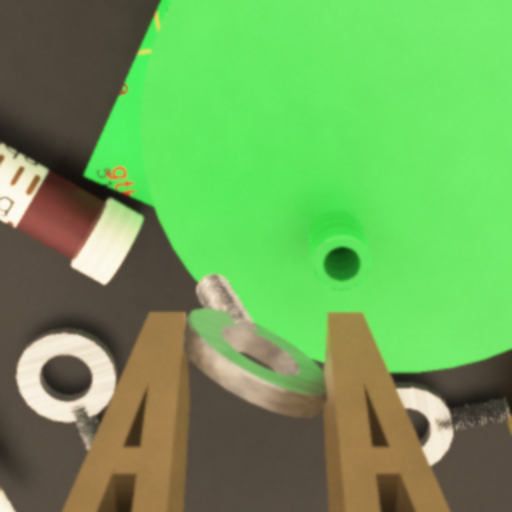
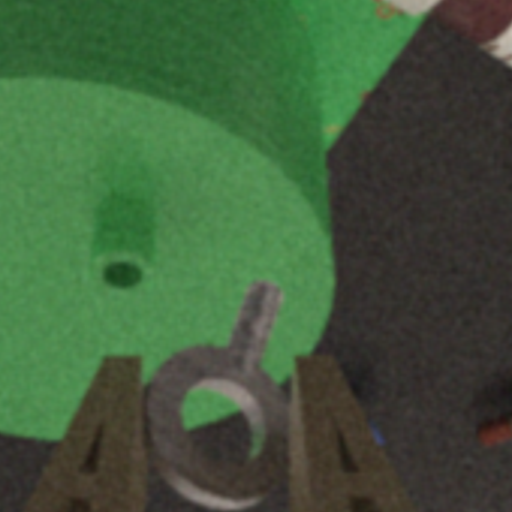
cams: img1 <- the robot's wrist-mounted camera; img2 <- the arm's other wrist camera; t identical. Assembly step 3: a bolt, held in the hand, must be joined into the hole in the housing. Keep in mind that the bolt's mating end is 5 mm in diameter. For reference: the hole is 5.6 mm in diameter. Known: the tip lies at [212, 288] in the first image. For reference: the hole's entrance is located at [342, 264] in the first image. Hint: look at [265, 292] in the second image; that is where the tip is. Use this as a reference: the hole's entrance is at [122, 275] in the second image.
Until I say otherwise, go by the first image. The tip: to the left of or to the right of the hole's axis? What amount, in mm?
left, 19.3 mm

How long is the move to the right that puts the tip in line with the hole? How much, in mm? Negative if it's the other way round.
19.3

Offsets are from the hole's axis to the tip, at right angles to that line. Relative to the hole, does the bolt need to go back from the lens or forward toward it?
Forward toward the lens, 0.7 mm.

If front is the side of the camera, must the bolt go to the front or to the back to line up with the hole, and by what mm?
To the front, 0.7 mm.

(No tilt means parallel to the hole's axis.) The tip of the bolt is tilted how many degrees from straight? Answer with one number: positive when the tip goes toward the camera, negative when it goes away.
+2°

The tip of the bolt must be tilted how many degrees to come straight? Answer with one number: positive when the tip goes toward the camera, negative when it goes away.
-2°

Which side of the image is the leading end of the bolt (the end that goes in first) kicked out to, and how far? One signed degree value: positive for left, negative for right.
16°

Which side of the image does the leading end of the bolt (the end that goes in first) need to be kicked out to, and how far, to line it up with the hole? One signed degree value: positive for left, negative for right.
-16°

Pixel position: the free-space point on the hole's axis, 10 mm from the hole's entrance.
[347, 291]

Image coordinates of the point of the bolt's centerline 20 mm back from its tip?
[250, 352]

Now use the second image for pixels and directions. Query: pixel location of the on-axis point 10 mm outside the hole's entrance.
[118, 334]

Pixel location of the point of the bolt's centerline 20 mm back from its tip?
[223, 411]

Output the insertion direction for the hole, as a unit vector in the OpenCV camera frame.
[0.00, -0.85, 0.53]

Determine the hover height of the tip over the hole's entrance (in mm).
4.4 mm

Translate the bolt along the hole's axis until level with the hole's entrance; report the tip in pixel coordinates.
[264, 266]

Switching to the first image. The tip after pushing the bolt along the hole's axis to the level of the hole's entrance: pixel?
[213, 276]

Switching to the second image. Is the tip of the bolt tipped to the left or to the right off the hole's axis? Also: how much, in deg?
right, 16°

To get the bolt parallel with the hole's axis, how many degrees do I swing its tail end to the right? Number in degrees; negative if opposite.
16
